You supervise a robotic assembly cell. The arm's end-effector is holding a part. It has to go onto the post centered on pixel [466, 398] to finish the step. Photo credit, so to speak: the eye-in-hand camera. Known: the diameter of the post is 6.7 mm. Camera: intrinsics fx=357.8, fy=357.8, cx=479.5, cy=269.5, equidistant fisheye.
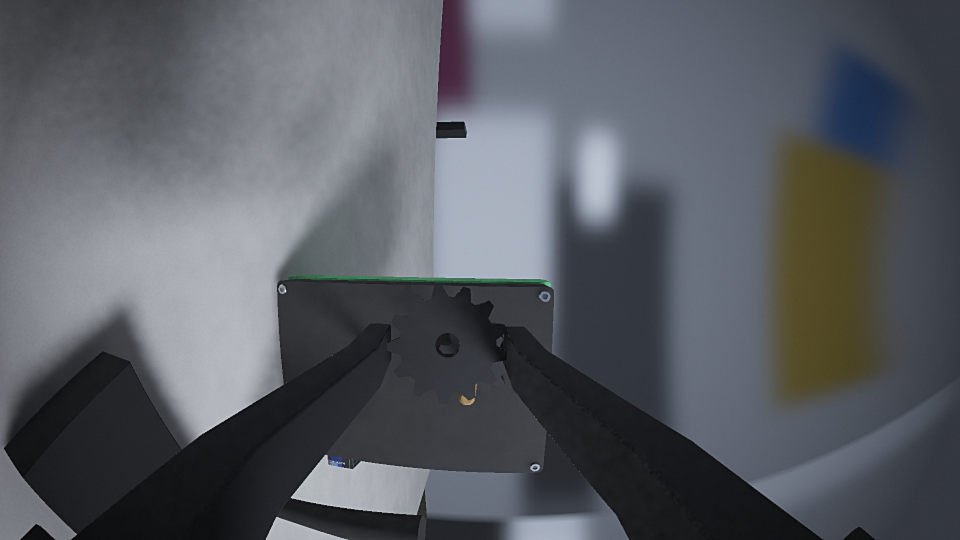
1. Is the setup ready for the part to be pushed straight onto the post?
Not yet. Swing the part's back end 5° to the left and 9° away from the viewer, pivoting on its leading end. Shift the part 14.0 mm to the right and 23.6 mm away from the viewer. Then guide it straight on.
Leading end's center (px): [447, 342]
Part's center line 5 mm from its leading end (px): [447, 344]
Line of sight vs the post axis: 23°
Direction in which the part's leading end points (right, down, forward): [-0.09, 0.09, 0.99]
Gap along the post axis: 11.3 mm
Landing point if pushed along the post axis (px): [451, 336]
